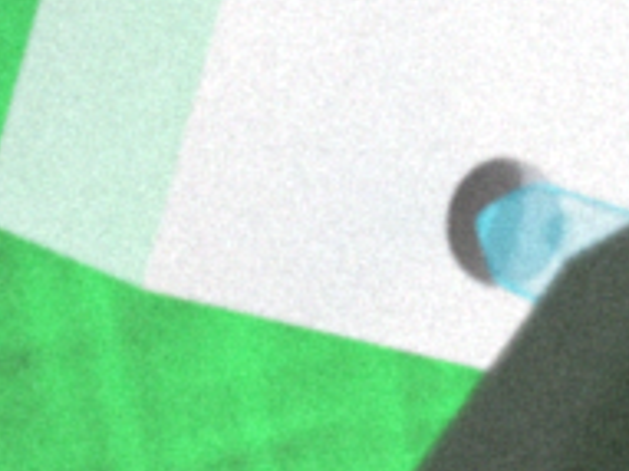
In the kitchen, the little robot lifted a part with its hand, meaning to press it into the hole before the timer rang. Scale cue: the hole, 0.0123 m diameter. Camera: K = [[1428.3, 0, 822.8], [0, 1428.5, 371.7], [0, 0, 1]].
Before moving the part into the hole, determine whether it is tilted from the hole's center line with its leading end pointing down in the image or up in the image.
Up
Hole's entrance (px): x=509, y=223
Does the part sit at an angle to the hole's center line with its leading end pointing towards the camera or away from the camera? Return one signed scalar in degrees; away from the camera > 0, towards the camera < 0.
1.4
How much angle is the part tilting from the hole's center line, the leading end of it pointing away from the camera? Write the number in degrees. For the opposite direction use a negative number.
1.4
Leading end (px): x=490, y=222
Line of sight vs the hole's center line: 30.7°
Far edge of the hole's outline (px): x=565, y=235
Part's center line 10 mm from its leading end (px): x=546, y=244
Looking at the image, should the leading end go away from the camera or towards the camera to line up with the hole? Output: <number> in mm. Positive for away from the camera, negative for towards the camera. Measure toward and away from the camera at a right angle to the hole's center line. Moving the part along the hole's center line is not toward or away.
4
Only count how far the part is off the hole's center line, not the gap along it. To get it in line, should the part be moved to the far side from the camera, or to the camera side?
To the far side from the camera, 4 mm.
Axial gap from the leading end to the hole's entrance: 4 mm
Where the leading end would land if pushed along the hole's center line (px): x=469, y=218
